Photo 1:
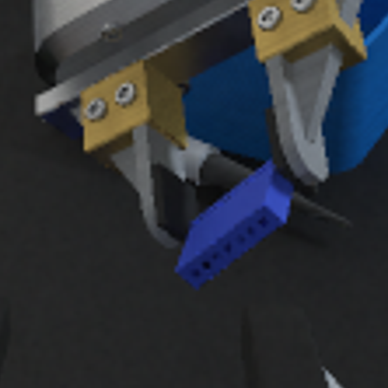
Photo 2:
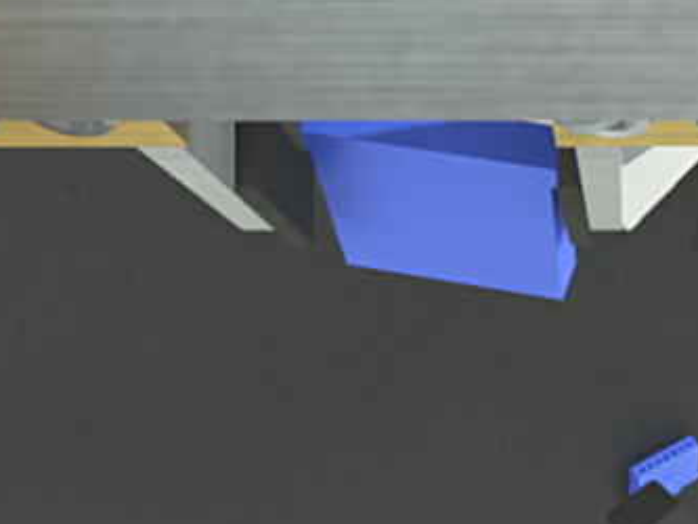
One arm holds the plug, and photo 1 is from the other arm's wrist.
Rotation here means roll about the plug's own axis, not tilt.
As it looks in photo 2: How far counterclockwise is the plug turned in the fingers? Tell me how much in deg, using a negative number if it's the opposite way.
-12.5
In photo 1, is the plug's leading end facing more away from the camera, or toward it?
toward
